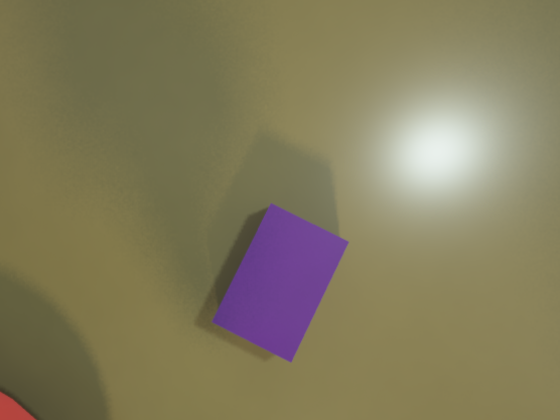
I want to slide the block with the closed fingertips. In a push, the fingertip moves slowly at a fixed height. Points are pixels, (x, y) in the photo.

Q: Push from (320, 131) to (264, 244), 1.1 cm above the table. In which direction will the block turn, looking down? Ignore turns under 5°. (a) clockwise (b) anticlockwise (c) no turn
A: b

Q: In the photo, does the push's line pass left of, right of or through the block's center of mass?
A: Left of it

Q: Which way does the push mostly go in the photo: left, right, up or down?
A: down
